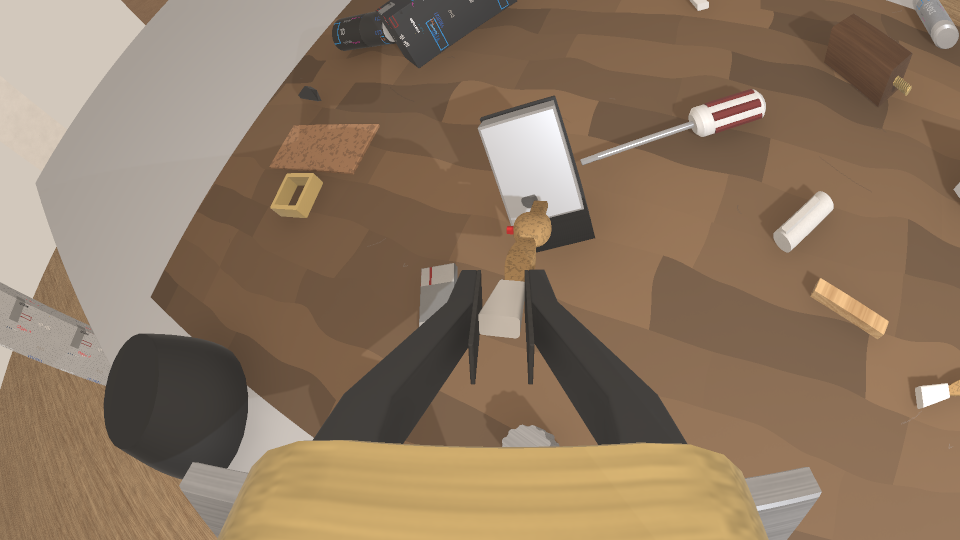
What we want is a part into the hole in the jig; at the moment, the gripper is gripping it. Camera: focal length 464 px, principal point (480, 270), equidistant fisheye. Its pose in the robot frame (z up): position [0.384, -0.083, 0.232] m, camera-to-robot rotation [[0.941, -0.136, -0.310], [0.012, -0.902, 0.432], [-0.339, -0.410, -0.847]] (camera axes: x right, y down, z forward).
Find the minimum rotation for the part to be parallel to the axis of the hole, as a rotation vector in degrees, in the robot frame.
[1, 4, 5]

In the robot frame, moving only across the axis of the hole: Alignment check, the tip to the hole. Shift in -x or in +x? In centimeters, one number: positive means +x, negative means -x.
-0.48

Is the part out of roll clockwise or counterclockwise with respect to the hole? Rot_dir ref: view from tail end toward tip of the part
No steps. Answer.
clockwise

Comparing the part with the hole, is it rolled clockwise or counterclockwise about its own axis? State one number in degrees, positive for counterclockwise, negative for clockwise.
-17

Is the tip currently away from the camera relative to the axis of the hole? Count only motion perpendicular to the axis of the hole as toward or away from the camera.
no

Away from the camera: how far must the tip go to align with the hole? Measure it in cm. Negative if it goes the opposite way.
0.17

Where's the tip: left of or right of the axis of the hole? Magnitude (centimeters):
right, 0.45 cm

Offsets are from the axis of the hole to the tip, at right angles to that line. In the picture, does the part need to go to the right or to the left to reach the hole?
It needs to go to the left.

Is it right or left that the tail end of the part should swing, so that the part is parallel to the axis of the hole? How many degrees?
right, 6 degrees

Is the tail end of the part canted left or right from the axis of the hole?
left

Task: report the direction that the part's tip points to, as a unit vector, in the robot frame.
[0.02, 0.80, -0.61]

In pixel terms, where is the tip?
(540, 204)

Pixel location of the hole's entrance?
(529, 200)

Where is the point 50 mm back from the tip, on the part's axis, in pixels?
(520, 263)

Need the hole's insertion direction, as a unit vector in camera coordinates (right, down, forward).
[0.13, -0.47, 0.87]

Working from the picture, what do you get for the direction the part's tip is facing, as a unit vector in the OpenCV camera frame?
[0.24, -0.47, 0.85]

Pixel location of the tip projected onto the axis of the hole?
(528, 207)
